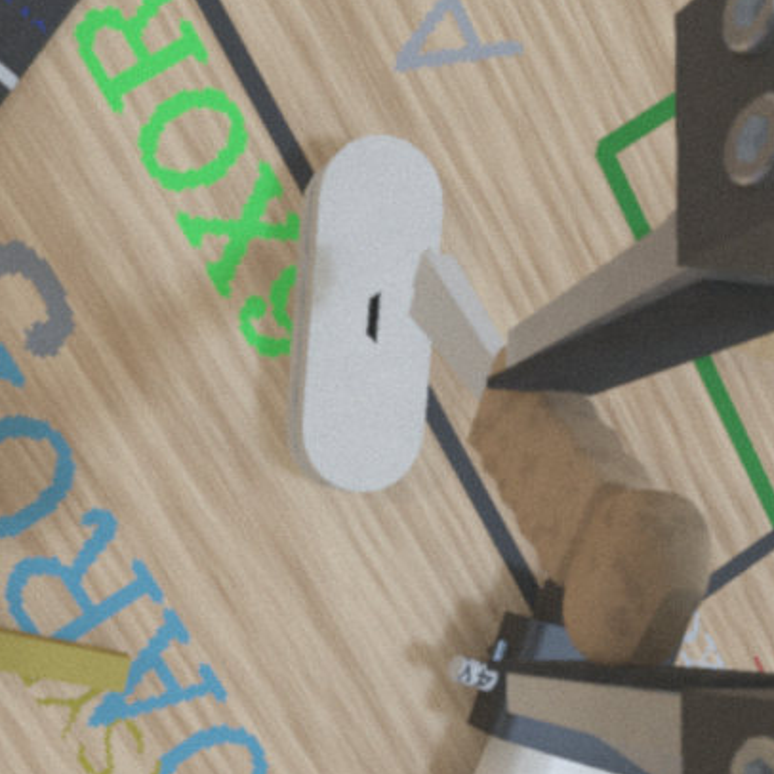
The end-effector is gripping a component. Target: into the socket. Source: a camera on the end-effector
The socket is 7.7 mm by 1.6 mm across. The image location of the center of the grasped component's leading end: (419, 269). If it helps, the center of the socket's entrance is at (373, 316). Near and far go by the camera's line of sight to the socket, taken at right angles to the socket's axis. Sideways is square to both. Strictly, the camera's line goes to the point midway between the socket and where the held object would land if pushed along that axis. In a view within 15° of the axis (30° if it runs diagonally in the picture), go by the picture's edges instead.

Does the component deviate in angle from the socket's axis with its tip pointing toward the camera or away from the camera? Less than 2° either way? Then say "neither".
Away

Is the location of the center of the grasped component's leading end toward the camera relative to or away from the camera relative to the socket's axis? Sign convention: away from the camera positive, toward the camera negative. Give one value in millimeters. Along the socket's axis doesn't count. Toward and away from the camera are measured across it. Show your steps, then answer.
Tip at (419, 269), socket at (373, 316)
Gap along the axis ≈ 15.1 mm
Pushed straight in, it lands at (378, 287)
Its miss has a component of 14.6 px away from the camera
Scale that way ≈ 6.06 px/mm
Offset = 14.6 / 6.06 = 2.4 mm
So: 2.4

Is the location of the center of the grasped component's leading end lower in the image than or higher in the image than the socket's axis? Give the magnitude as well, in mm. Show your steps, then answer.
Tip at (419, 269), socket at (373, 316)
Gap along the axis ≈ 15.1 mm
Pushed straight in, it lands at (378, 287)
Its miss has a component of 24.9 px up in the image
Scale that way ≈ 6.5 px/mm
Offset = 24.9 / 6.5 = 3.8 mm
So: Higher, 3.8 mm

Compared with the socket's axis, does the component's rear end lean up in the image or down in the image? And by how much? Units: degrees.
Down, 27°

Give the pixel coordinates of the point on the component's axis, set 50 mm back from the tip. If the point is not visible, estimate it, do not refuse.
(548, 457)
